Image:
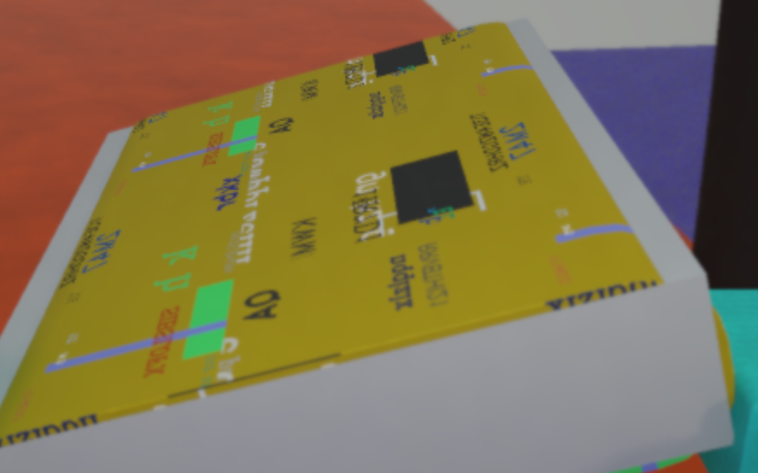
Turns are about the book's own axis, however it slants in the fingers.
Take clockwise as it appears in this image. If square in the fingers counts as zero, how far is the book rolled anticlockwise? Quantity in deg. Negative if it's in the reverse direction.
16

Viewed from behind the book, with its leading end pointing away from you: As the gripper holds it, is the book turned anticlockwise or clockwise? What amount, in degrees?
16 deg anticlockwise
